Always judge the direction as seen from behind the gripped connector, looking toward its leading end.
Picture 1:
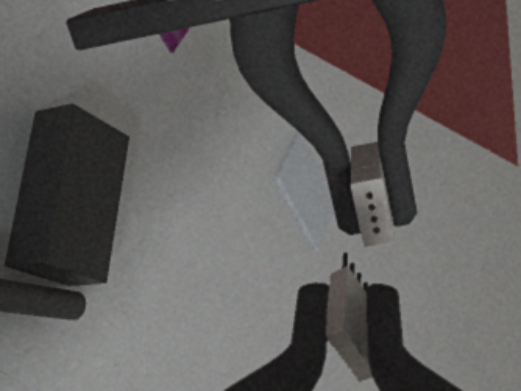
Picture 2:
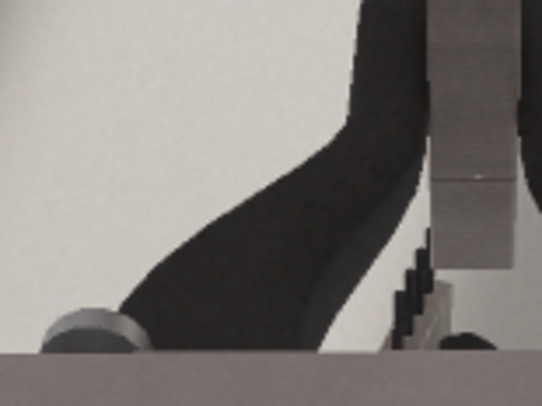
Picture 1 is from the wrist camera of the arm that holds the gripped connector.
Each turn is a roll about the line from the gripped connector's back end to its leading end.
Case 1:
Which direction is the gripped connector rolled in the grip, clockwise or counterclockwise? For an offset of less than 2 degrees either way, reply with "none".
Counterclockwise
